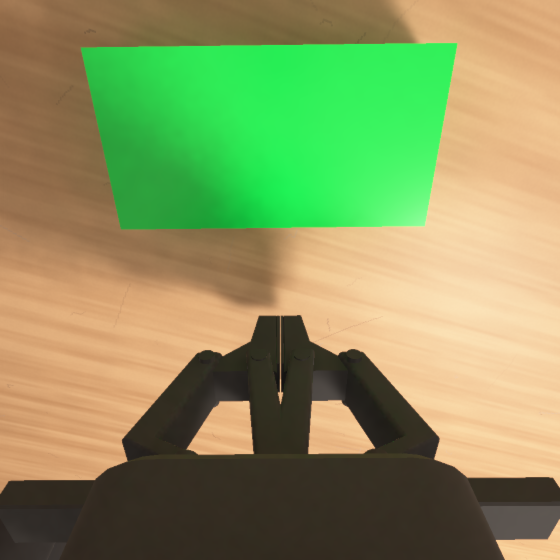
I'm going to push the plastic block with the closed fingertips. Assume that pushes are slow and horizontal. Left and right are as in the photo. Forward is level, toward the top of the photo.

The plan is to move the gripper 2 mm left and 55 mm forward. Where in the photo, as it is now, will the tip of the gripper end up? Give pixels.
(274, 170)

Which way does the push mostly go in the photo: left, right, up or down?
up

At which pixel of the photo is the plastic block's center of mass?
(271, 138)

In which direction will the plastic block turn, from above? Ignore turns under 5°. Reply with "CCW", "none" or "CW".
none
